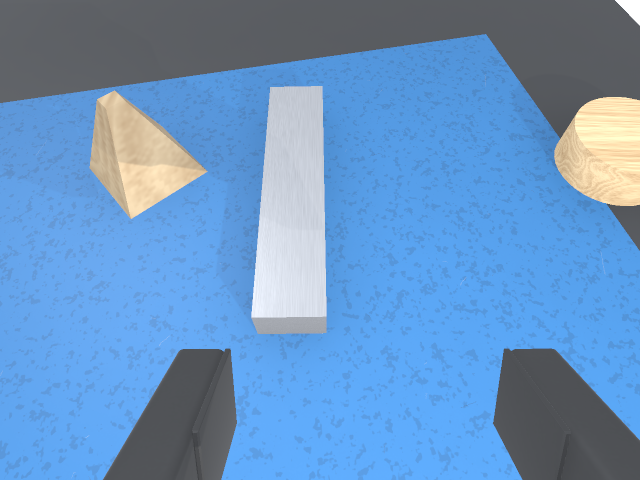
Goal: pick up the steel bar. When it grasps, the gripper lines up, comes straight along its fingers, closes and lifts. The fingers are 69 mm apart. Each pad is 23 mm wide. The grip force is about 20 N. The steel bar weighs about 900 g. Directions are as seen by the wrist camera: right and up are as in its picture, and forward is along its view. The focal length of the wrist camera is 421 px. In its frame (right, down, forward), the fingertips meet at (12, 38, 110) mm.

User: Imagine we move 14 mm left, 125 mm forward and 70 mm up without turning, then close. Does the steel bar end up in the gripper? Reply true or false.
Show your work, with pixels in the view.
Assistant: Open fingertips: (255, 184) and (378, 183)
Their height above the table: 17 mm
Way in: clear.
The fingers overlap it by 22 mm from their tips.
Width at the pads: 33 mm
Once gripped, the pads press on it head-on.
Weight: about 900 g
Center of mass: (294, 193)
The pads can hold that.
Answer: true
